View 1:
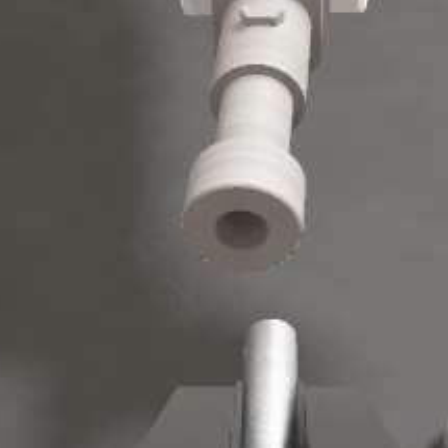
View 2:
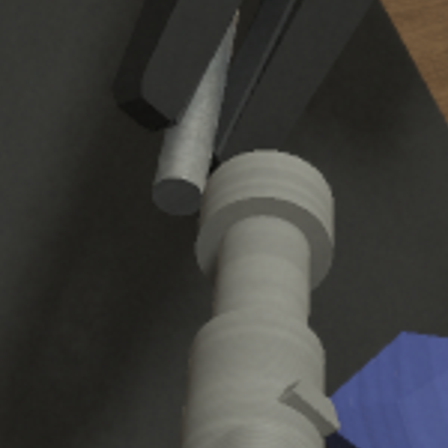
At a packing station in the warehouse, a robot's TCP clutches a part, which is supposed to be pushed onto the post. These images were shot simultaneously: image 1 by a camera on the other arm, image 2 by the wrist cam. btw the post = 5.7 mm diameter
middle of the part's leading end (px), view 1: (241, 230)
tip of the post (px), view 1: (271, 338)
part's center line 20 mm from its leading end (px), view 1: (255, 121)
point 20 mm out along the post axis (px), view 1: (272, 234)
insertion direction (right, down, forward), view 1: [0.01, 0.57, -0.82]
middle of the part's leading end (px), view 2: (267, 203)
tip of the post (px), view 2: (177, 196)
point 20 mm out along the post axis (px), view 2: (149, 334)
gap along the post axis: 5.5 mm
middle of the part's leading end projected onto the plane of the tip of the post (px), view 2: (272, 167)
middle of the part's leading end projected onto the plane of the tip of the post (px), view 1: (240, 260)
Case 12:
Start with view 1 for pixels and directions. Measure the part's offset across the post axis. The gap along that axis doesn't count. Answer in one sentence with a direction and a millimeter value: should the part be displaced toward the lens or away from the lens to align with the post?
It should be displaced 11.0 mm away from the lens.
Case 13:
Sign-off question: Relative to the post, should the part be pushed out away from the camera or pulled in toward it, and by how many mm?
Out away from the camera, 11.0 mm
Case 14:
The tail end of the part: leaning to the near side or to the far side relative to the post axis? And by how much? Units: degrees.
7° to the near side
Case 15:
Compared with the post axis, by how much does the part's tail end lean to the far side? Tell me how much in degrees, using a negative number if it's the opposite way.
-7
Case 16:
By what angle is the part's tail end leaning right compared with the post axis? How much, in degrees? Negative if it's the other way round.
3
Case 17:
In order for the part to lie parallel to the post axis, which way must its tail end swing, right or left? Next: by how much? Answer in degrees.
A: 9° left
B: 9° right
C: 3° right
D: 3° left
D
